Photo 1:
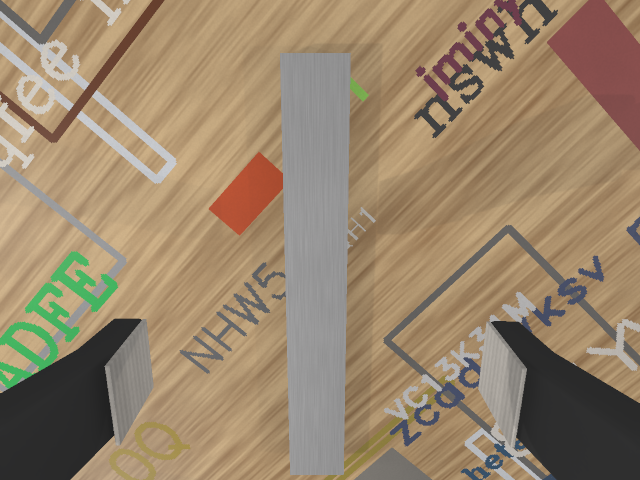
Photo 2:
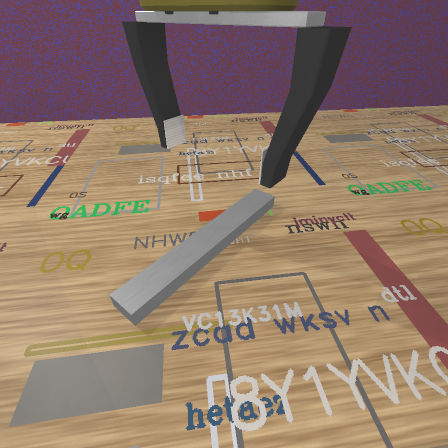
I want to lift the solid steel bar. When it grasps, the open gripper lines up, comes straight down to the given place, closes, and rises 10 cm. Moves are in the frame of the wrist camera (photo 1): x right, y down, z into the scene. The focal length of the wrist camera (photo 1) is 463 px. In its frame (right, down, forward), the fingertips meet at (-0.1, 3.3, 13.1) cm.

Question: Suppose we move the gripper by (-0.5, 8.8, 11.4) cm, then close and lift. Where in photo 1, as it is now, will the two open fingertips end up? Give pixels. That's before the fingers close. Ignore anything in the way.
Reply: (219, 468) and (397, 468)

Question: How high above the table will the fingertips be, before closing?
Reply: 0.3 cm

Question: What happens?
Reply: It swings in the fingers, since they grip too far from its center of mass.

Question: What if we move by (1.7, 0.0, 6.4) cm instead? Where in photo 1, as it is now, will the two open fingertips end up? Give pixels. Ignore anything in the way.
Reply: (246, 316) and (469, 317)

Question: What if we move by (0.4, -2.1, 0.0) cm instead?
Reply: (164, 280) and (495, 282)
